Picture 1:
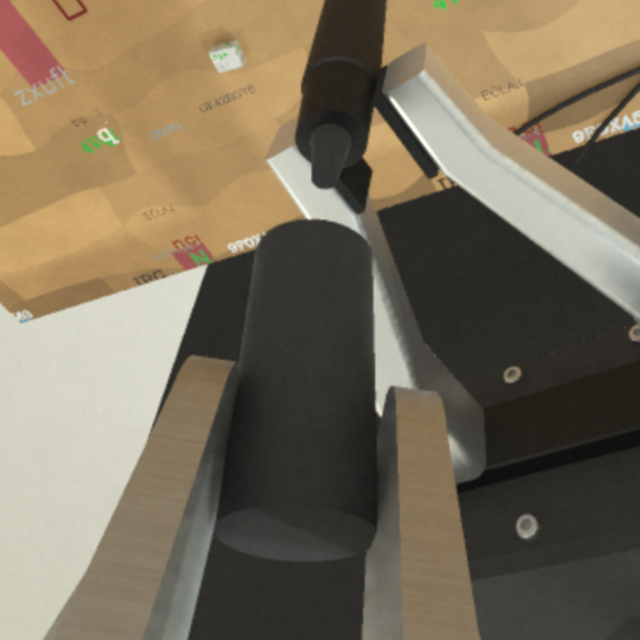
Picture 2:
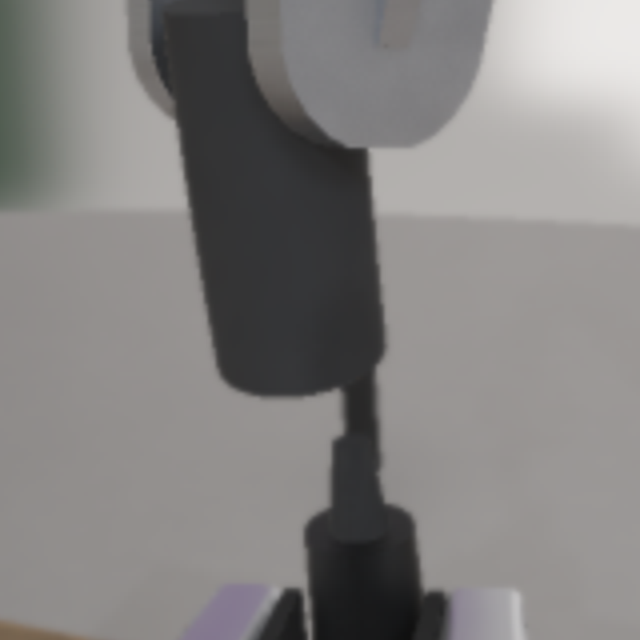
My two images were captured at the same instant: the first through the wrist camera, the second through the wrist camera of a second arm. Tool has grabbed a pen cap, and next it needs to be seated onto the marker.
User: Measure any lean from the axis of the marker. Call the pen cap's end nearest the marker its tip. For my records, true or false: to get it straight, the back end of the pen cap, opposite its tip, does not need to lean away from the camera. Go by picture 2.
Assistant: False

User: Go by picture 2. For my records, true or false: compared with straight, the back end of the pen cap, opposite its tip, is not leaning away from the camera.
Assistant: True

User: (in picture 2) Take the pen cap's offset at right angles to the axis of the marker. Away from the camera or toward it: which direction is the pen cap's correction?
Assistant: Away from the camera.

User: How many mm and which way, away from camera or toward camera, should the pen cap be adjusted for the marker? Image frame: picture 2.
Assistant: 3 mm away from the camera.

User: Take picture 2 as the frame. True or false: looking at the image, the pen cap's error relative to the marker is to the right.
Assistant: False

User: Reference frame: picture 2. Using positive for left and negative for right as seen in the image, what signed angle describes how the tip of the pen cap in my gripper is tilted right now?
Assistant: -3°

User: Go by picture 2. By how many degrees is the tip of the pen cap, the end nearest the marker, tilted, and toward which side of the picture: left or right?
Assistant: 3° to the right

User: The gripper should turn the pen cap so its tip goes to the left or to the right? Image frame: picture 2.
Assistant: So the tip goes to the left.
